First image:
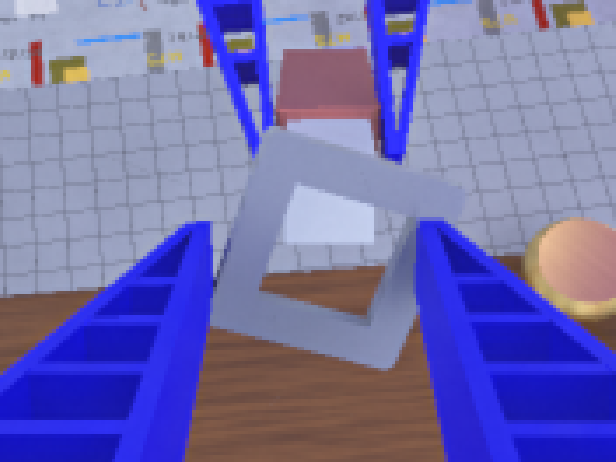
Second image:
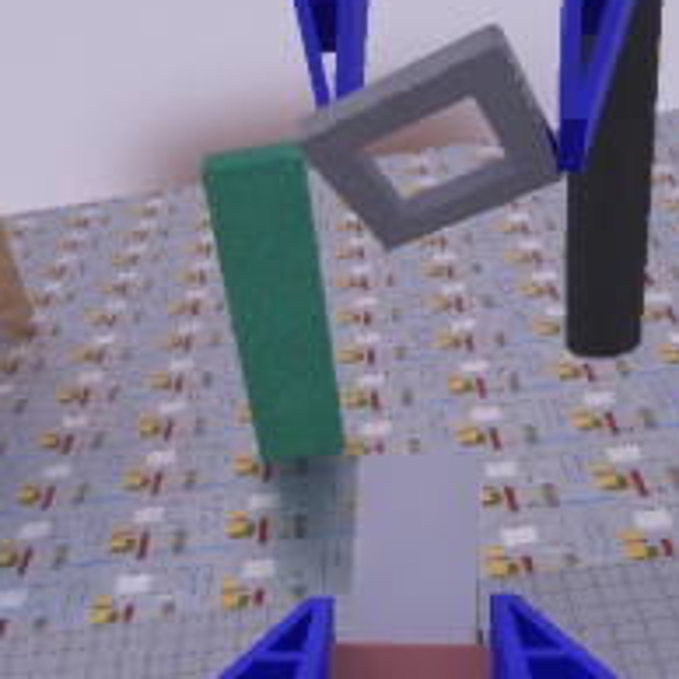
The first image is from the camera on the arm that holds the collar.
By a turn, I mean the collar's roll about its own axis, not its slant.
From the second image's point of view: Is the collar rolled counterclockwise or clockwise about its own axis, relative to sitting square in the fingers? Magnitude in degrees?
Counterclockwise, 20°

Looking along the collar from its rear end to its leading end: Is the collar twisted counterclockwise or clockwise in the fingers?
Clockwise

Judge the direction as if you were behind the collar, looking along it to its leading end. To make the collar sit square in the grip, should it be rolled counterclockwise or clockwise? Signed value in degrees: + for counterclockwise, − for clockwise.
20
